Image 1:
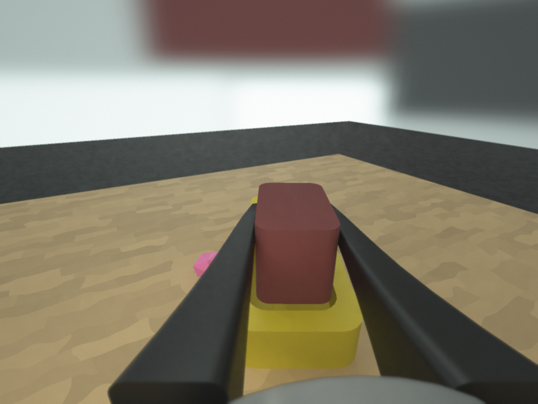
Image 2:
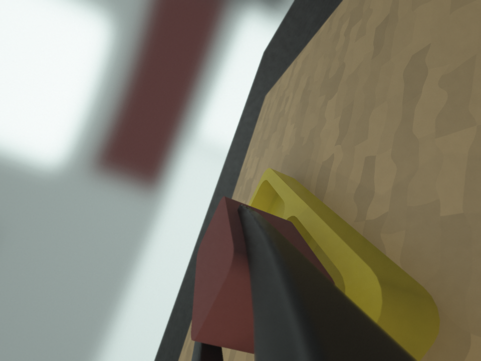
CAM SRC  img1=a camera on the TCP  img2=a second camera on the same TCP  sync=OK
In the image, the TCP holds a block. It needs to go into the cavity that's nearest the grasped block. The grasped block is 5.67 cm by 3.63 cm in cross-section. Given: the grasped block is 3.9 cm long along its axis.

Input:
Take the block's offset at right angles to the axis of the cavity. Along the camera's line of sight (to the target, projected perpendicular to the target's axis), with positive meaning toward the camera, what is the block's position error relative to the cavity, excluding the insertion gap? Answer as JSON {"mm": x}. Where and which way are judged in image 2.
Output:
{"mm": 1.9}

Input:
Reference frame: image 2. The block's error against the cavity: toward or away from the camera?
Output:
Toward
